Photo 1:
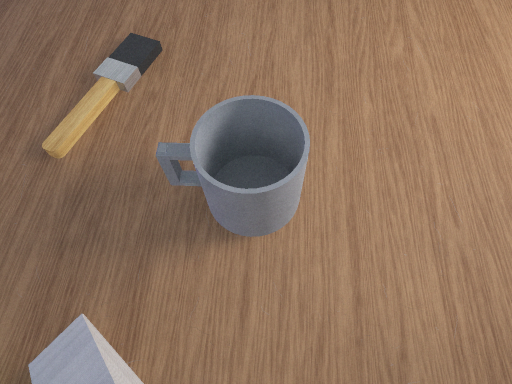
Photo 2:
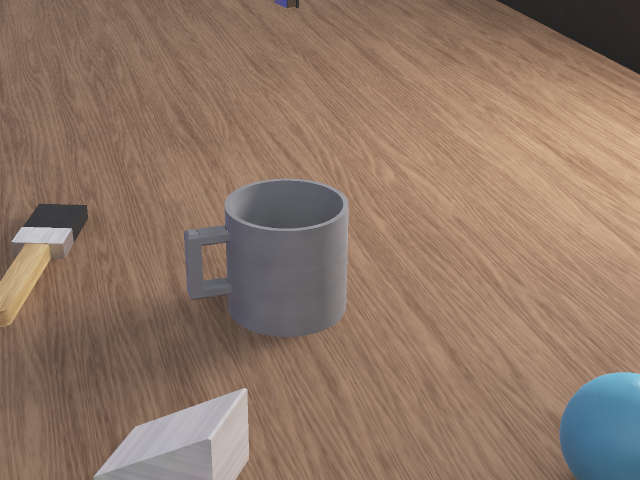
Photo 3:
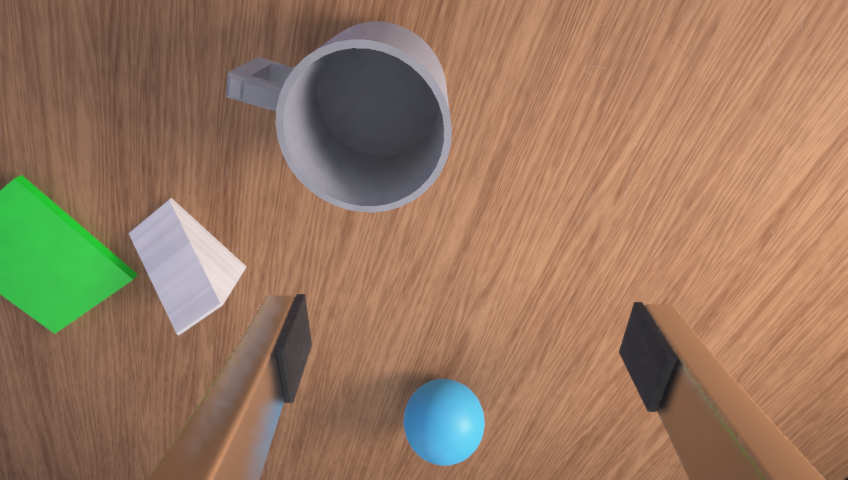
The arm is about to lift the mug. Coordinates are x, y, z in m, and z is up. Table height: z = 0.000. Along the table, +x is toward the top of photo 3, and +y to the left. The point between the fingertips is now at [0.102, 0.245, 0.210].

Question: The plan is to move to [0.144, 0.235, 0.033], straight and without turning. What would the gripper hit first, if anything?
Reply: The mug

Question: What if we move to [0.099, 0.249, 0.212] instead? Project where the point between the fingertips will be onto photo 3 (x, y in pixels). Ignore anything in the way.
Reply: [447, 335]

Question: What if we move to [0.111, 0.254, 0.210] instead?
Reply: [424, 290]

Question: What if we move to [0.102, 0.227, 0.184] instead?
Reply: [524, 260]

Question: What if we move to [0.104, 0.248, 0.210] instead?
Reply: [451, 317]
